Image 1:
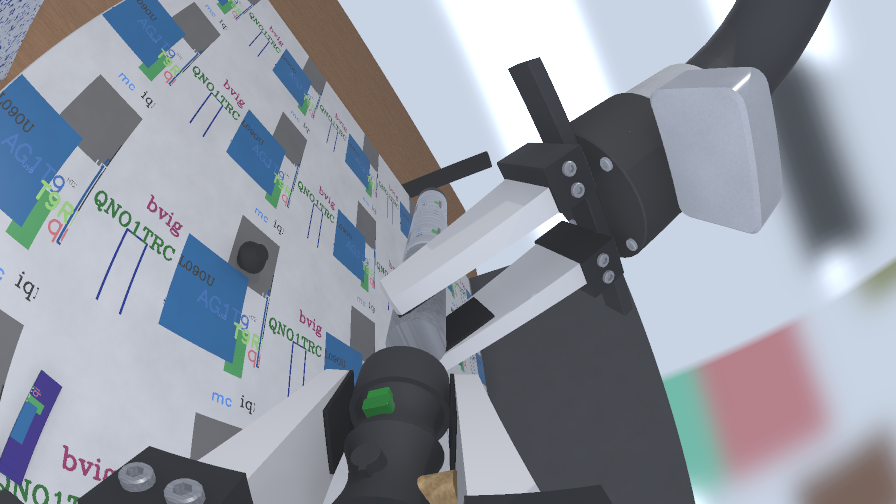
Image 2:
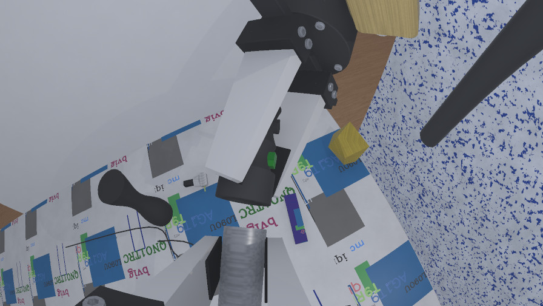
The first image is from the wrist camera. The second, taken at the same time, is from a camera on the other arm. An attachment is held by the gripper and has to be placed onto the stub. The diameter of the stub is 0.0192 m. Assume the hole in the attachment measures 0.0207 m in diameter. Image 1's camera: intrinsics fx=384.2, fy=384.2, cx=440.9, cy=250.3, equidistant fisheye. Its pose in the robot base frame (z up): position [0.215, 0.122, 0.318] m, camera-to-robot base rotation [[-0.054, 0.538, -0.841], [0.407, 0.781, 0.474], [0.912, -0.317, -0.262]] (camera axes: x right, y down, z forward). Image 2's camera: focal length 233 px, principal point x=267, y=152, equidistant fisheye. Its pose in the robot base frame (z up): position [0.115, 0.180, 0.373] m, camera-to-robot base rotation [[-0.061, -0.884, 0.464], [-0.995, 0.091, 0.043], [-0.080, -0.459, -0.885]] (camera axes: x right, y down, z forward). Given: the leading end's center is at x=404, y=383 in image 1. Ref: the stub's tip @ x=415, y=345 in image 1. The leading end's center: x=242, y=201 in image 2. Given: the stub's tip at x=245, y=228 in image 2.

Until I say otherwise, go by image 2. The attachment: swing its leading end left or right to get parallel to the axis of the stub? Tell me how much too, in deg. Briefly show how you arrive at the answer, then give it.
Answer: Leading end at x=242, y=201
10 mm back along its center line: x=246, y=181
If it were straight, that would be at x=244, y=181
The difference has a component of 1.7 px right
At about 2.06 px/mm, that's 1.7 / 2.06 = 0.8 mm
Its back end leans asin(0.8 / 10) = 5° that way, so its leading end points left
So: right, 5°

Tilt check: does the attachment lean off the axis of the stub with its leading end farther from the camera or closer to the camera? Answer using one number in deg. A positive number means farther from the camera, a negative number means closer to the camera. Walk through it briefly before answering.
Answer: Leading end at x=242, y=201
10 mm back along its center line: x=246, y=181
If it were straight, that would be at x=244, y=181
The difference has a component of 0.3 px closer to the camera
At about 0.47 px/mm, that's 0.3 / 0.47 = 0.6 mm
Its back end leans asin(0.6 / 10) = 3° that way, so its leading end points farther from the camera
So: 3

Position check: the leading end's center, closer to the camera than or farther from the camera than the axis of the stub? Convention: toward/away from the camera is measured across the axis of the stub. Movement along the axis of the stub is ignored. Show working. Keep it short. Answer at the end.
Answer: Image 2: leading end at x=242, y=201, stub at x=245, y=228
Image 1: leading end at x=404, y=383, stub at x=415, y=345
Let g be the gap along the axis, d the offset away from image 2's camera, and s the offset to the right in image 2
s ≈ -2.2 mm
In image 2 it looks 12.6 mm out along the axis: 1.0 g - 0.03 d = 12.6
In image 1 it looks -2.2 mm across the axis (right is positive): -0.75 d - 0.66 s = -2.2
Solving: g = 12.7 mm, d = 4.9 mm
So: farther
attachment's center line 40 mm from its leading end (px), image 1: x=388, y=491
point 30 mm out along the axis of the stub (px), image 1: x=408, y=415
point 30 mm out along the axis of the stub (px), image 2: x=250, y=164
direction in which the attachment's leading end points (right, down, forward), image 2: [-0.15, 0.94, -0.30]
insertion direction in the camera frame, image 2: [-0.07, 0.93, -0.35]
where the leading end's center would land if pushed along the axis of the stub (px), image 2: x=240, y=228
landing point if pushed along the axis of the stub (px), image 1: x=407, y=357

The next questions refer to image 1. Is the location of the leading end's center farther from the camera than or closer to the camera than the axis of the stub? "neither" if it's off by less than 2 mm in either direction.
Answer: farther
